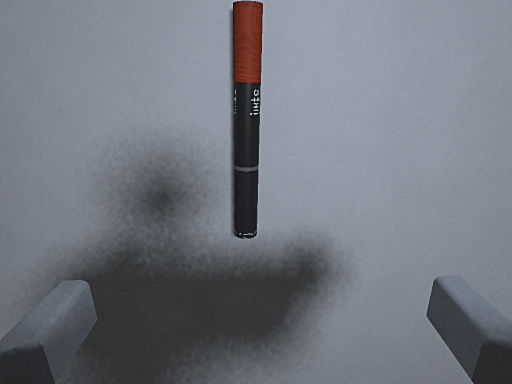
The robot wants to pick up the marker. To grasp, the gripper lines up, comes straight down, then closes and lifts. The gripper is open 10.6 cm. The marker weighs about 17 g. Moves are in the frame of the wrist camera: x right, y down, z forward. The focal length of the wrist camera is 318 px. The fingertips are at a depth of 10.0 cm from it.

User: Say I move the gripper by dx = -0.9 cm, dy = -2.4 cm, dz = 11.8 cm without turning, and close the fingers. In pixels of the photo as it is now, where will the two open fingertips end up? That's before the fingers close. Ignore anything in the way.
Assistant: (168, 207) and (322, 205)

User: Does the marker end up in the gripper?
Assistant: Yes

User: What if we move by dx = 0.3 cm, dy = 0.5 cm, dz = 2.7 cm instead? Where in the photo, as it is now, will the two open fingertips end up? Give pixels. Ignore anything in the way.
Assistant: (136, 292) and (401, 288)

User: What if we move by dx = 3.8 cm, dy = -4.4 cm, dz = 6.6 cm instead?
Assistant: (230, 173) and (434, 170)

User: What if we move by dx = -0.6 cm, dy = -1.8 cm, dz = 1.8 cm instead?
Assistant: (103, 236) and (388, 232)

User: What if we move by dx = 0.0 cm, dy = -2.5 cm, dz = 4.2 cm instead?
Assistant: (141, 214) and (378, 211)
